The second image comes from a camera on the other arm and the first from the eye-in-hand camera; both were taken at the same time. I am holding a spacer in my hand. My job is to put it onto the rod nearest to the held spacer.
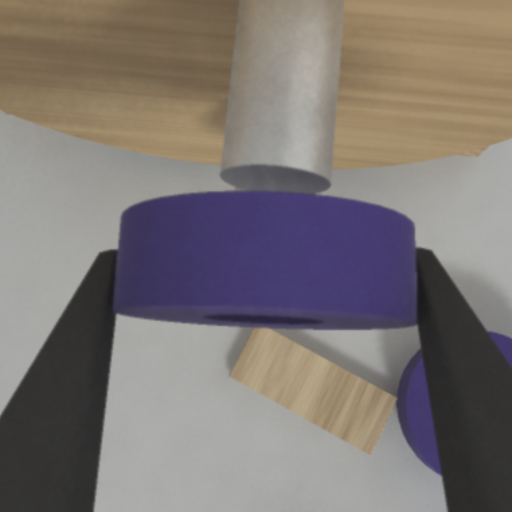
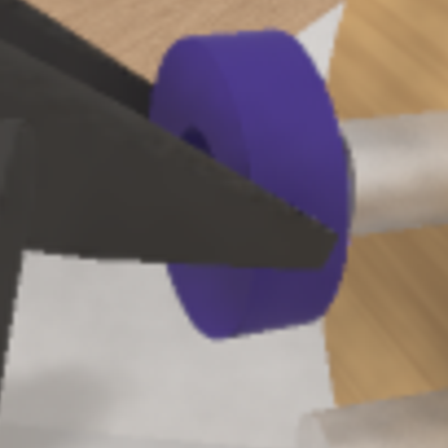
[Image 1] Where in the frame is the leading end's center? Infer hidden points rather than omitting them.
[266, 225]
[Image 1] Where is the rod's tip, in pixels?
[275, 181]
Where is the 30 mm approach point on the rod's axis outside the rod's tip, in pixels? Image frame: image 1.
[260, 339]
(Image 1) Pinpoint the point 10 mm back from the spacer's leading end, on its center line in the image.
[264, 279]
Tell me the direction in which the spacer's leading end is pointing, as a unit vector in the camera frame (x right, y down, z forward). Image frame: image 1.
[0.04, -0.97, 0.25]
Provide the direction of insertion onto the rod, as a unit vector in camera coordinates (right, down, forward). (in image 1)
[0.11, -0.96, 0.25]
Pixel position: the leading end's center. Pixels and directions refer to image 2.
[286, 175]
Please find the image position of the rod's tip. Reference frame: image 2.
[334, 179]
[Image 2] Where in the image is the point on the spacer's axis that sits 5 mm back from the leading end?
[261, 178]
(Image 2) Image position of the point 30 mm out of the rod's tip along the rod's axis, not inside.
[177, 195]
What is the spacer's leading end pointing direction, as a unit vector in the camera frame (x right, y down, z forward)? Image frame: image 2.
[0.89, -0.06, 0.46]
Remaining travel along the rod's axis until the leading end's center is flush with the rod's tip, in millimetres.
9.2 mm
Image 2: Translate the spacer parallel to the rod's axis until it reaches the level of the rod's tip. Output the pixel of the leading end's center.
[332, 170]
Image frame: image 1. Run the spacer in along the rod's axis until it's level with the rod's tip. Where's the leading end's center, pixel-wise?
[270, 178]
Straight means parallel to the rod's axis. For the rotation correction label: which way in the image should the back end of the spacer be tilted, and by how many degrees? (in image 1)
Left, 4°
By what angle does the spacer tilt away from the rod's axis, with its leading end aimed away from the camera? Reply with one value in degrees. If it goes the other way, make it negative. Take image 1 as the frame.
0
